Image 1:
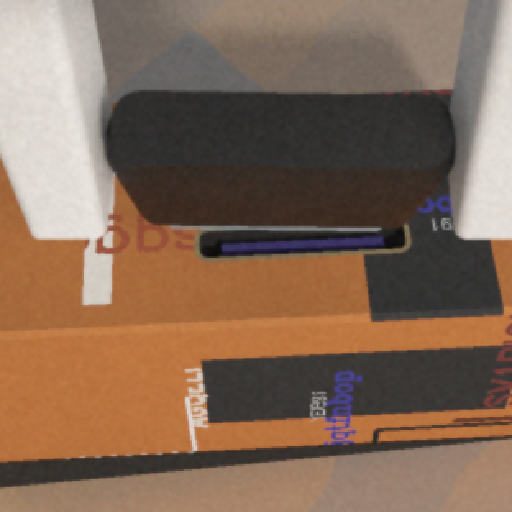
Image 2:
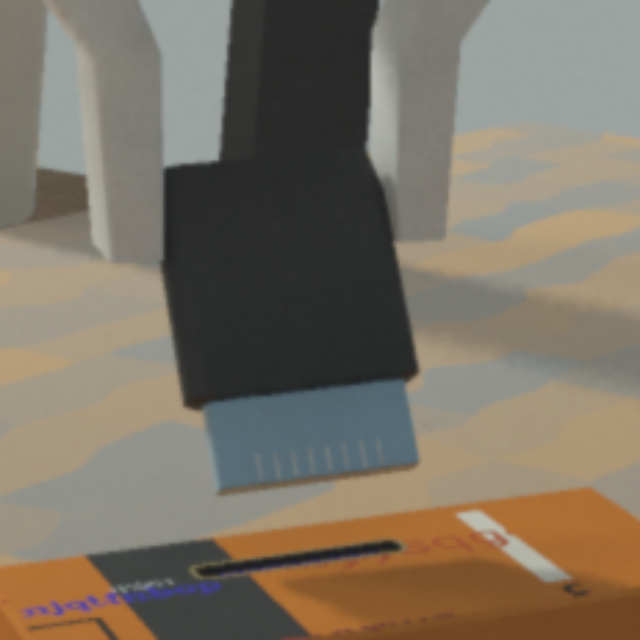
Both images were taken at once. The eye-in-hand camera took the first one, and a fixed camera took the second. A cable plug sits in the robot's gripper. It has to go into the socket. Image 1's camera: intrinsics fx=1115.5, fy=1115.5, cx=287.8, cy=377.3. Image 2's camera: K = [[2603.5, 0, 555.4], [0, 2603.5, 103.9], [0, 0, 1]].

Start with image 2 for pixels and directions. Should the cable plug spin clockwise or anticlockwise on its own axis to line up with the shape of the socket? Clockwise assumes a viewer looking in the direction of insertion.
anticlockwise
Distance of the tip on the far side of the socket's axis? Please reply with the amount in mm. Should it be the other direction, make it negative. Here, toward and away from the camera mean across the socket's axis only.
4.3
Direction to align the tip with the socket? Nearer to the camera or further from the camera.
nearer
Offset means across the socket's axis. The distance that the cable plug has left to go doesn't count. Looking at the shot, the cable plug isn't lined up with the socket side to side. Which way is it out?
Right
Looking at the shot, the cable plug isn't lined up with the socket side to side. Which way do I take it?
Left
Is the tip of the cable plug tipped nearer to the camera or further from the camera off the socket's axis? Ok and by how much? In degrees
nearer, 29 degrees
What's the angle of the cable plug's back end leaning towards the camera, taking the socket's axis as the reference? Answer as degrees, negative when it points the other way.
-29
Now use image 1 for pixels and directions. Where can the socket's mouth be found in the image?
[302, 240]
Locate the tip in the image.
[275, 214]
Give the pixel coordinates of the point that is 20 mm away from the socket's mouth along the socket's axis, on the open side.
[304, 136]
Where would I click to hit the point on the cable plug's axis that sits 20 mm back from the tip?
[277, 184]
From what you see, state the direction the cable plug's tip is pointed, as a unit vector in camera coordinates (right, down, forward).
[-0.03, 0.02, 1.00]
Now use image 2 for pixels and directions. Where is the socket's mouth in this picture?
[300, 558]
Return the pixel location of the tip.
[319, 479]
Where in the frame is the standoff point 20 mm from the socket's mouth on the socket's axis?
[299, 412]
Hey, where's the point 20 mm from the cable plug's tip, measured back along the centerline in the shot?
[293, 336]
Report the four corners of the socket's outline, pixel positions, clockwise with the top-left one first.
[191, 568], [393, 539], [406, 550], [202, 579]
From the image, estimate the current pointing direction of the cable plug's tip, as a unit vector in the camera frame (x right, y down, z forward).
[0.20, 0.93, -0.32]
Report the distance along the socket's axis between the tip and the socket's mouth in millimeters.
9.4 mm
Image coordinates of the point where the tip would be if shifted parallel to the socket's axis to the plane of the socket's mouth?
[319, 547]
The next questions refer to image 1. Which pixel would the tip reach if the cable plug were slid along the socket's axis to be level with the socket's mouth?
[275, 259]
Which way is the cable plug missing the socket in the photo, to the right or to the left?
It's missing it to the left.
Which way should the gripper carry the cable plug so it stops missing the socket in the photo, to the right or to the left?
It should carry it to the right.
